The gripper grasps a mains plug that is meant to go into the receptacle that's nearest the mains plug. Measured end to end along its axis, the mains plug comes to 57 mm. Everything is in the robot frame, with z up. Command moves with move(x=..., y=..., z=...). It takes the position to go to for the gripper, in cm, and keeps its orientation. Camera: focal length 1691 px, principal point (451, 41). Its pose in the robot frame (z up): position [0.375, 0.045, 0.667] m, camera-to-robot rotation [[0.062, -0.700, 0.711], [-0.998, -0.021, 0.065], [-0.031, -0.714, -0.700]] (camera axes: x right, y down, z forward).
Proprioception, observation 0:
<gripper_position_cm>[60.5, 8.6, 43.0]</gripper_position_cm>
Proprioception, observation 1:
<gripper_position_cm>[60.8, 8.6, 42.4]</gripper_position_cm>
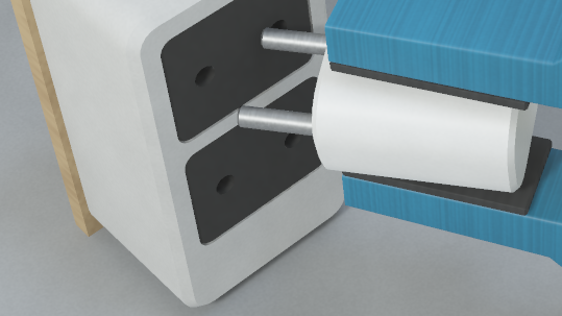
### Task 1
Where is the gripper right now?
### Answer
[60.8, 8.6, 42.4]
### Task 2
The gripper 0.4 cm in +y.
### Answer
move(x=60.8, y=9.0, z=42.4)
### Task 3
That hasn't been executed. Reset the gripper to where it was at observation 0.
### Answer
move(x=60.5, y=8.6, z=43.0)
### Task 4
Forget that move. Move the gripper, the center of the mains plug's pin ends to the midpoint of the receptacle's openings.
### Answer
move(x=61.4, y=8.9, z=42.4)
